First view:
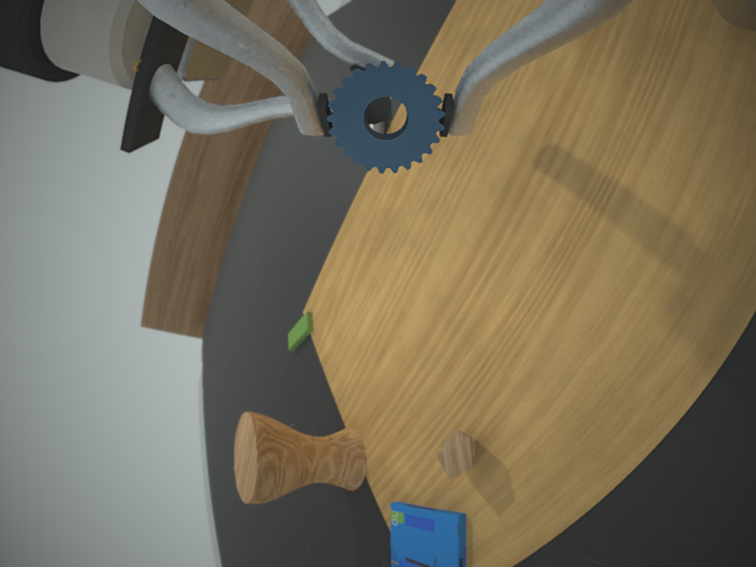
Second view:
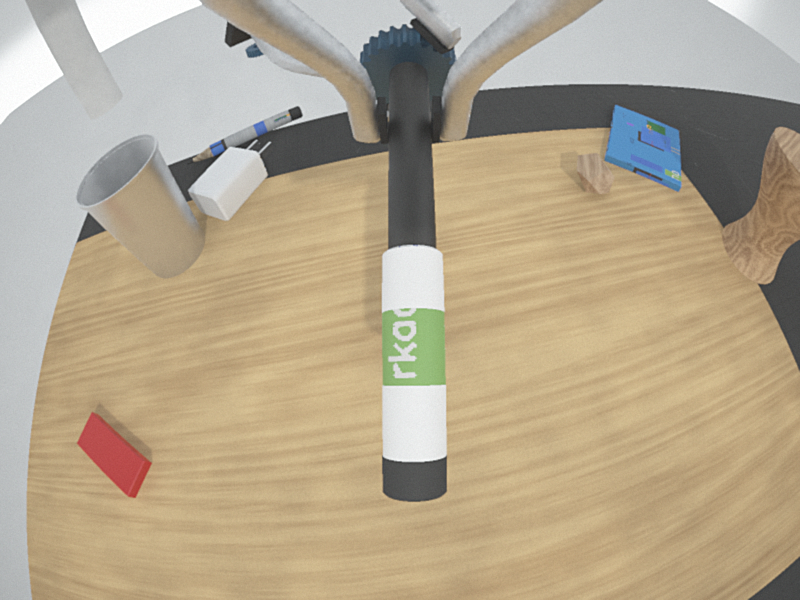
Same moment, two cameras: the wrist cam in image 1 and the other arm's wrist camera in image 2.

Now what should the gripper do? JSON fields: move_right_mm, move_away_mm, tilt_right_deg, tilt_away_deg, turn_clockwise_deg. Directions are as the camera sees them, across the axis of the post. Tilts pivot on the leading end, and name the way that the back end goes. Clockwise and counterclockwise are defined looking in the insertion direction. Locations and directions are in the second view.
{"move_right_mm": 0.0, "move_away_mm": -4.8, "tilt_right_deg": 0, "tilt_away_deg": 0, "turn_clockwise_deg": 0}
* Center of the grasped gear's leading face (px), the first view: (385, 114)
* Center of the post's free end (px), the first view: (371, 105)
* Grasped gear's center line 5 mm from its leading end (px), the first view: (385, 116)
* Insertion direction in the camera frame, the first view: [0.02, -0.56, 0.83]
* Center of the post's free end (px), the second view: (408, 75)
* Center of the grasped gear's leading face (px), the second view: (408, 77)
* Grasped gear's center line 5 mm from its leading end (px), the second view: (408, 67)
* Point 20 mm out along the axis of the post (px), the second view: (407, 34)
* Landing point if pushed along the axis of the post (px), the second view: (408, 85)
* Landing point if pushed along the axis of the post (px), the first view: (385, 112)
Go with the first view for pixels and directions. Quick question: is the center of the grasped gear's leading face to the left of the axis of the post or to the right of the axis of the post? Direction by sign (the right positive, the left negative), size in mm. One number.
4
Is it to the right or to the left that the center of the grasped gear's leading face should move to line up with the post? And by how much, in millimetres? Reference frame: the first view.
Left, 4 mm
